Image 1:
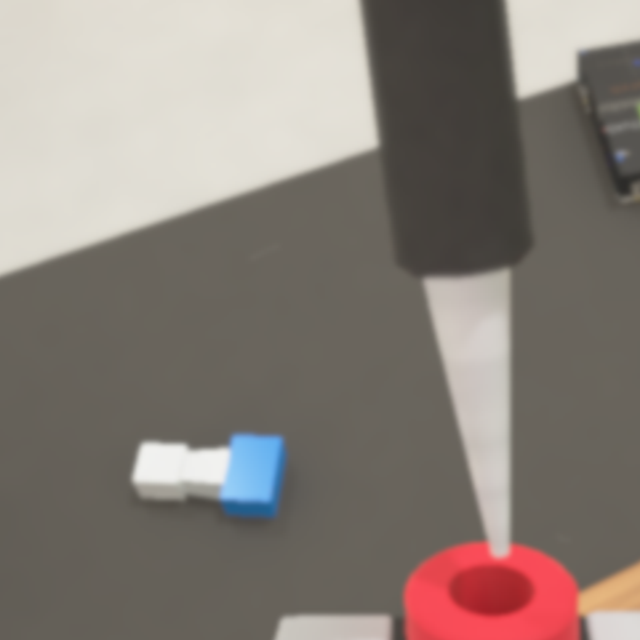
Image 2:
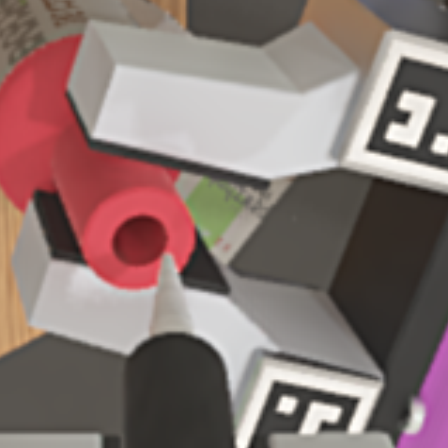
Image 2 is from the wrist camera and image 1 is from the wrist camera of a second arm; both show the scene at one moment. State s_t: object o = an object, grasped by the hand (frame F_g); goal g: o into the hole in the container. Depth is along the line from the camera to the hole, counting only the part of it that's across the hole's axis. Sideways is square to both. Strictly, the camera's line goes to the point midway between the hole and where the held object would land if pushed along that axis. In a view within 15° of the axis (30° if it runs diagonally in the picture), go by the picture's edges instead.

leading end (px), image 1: (500, 553)
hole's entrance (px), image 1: (491, 589)
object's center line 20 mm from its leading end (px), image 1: (467, 284)
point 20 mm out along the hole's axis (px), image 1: (486, 347)
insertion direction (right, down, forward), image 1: [0.06, 0.94, 0.34]
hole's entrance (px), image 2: (140, 240)
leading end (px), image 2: (167, 258)
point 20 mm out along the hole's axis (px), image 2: (184, 333)
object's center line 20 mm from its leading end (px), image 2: (174, 362)
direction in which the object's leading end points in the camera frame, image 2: [0.07, -0.35, 0.93]
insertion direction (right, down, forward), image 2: [-0.14, -0.32, 0.94]
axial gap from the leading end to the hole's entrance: 4.5 mm
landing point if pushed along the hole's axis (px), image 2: (157, 239)
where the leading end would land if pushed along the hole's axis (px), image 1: (501, 605)

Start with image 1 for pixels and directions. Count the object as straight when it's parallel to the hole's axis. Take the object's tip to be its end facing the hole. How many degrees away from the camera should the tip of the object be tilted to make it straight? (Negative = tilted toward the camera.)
10.6°

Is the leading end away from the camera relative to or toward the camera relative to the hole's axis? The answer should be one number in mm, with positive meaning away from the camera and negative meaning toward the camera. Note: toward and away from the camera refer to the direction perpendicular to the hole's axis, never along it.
-1.9

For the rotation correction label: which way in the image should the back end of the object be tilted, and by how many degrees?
Right, 5.6°
